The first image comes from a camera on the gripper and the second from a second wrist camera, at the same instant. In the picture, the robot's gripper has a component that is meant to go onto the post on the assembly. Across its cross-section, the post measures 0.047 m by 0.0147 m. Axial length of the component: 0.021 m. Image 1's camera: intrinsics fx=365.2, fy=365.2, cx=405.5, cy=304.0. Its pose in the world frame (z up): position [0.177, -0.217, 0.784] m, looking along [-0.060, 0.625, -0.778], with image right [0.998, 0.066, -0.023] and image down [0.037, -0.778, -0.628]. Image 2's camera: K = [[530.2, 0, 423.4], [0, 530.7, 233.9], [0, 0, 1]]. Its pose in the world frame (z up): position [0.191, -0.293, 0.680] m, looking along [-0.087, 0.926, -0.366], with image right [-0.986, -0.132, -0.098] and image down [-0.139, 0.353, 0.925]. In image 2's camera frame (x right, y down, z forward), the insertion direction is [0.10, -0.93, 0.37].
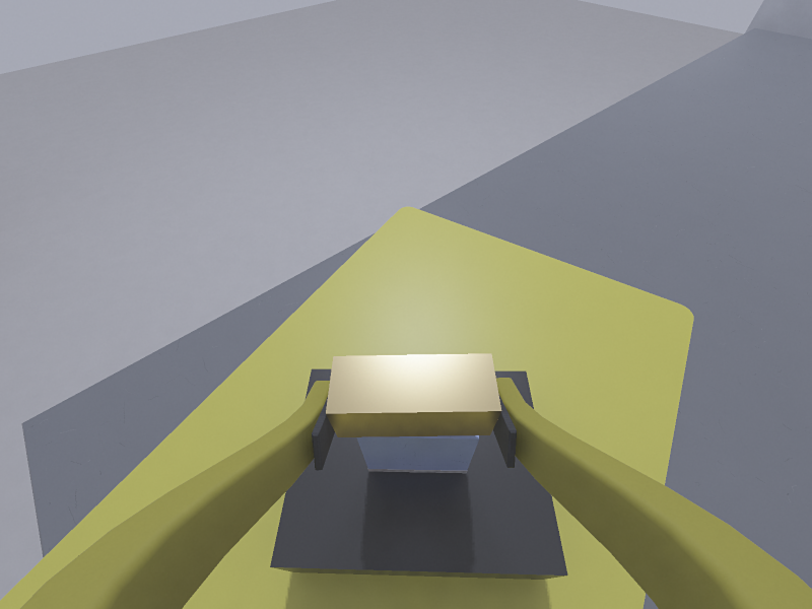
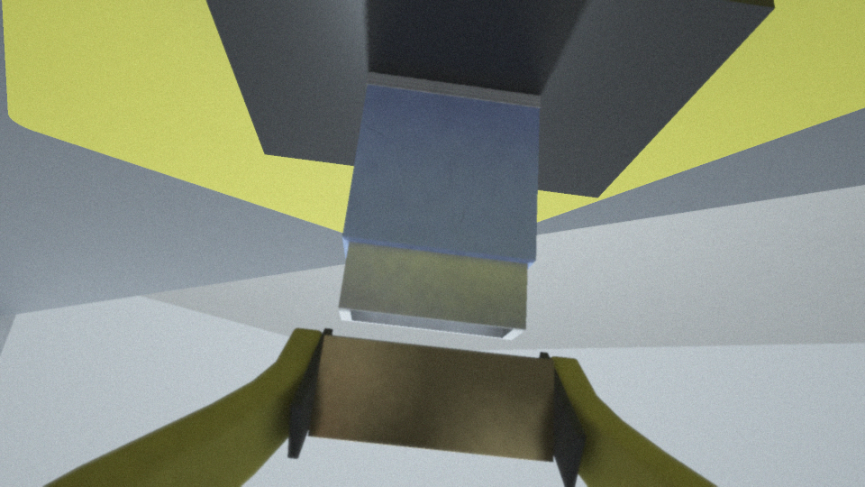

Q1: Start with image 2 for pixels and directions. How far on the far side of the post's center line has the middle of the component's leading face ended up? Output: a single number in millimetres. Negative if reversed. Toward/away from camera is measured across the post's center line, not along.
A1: -7.7
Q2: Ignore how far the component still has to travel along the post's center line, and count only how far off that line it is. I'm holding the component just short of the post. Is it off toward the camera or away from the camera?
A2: It's off toward the camera.
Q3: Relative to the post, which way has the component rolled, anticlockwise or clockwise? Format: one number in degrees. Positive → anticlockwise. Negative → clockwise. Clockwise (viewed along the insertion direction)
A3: 2
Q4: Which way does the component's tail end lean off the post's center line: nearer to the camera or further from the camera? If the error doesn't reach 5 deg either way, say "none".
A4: none
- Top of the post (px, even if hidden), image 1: [417, 398]
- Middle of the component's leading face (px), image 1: [413, 409]
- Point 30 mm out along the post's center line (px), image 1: [417, 359]
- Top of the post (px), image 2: [429, 324]
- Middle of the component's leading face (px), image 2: [436, 353]
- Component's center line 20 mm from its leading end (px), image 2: [428, 442]
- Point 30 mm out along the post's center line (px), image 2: [418, 448]
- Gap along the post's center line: 8.5 mm
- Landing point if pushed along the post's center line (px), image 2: [439, 319]
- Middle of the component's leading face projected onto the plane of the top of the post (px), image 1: [413, 418]
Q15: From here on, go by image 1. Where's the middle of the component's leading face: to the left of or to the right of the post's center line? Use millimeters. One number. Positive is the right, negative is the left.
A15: -1.7
